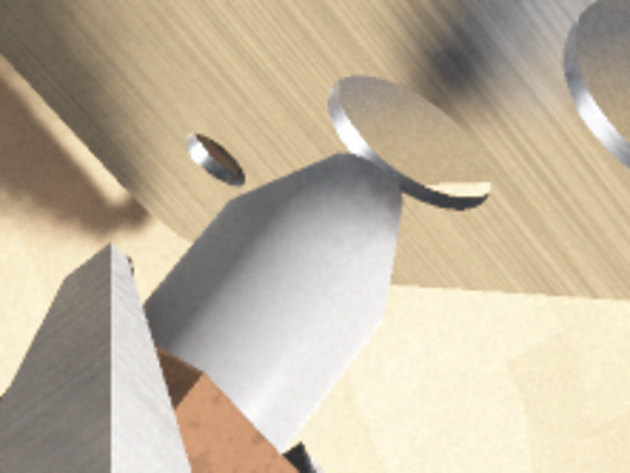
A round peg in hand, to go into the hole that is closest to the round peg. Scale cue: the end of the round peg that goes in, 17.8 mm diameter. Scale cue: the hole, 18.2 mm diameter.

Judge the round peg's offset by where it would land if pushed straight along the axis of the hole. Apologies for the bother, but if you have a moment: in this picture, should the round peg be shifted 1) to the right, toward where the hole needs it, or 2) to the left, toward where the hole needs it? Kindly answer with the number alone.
1
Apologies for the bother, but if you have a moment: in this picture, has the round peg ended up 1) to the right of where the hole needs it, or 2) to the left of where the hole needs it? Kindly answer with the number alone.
2
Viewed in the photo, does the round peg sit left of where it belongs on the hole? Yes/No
Yes
